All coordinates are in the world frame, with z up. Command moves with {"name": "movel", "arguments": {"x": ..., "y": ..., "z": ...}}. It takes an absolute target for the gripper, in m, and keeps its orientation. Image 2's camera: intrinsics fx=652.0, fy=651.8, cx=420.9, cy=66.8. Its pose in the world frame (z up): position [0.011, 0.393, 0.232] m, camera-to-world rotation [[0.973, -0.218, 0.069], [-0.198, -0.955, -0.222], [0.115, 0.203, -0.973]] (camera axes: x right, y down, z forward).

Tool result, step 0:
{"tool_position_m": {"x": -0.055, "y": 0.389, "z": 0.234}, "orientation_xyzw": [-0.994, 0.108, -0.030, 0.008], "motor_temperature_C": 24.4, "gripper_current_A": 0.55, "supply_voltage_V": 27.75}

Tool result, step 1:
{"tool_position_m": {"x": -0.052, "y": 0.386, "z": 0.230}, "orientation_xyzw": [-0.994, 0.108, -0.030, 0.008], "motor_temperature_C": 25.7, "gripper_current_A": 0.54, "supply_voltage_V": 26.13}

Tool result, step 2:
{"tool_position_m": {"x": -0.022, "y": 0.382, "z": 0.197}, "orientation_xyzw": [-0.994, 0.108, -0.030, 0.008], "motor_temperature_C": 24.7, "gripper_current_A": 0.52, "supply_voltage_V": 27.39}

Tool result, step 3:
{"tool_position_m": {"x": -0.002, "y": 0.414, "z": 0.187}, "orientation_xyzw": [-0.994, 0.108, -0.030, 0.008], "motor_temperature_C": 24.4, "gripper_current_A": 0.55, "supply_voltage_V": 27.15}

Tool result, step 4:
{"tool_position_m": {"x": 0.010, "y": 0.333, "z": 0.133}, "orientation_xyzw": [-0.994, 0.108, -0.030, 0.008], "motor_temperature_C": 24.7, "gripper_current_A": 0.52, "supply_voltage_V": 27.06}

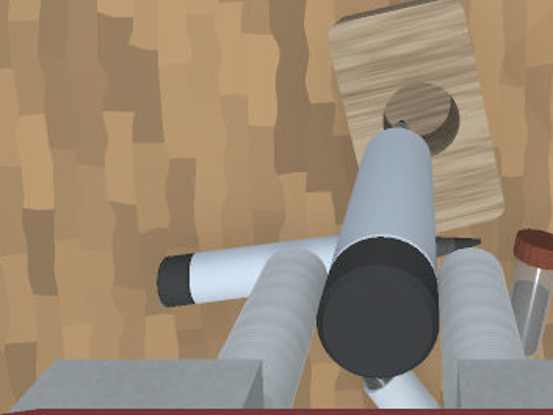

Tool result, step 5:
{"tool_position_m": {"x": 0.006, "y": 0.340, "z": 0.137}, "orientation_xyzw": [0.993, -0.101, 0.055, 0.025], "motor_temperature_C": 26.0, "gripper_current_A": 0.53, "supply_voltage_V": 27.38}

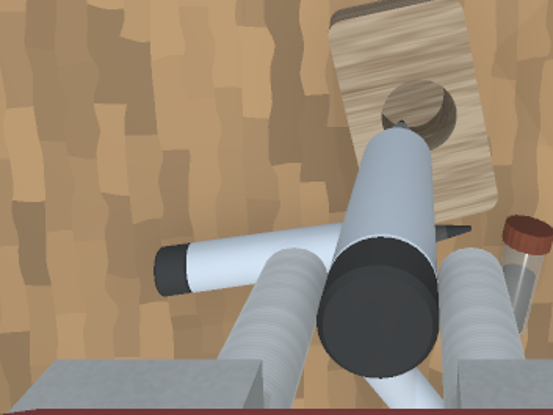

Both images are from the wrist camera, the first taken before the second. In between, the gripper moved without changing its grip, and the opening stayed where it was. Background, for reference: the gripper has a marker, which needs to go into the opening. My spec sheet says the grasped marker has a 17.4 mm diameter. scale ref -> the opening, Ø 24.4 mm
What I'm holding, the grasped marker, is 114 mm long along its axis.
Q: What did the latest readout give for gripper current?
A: 0.53 A
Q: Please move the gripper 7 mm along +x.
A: {"name": "movel", "arguments": {"x": 0.013, "y": 0.340, "z": 0.137}}
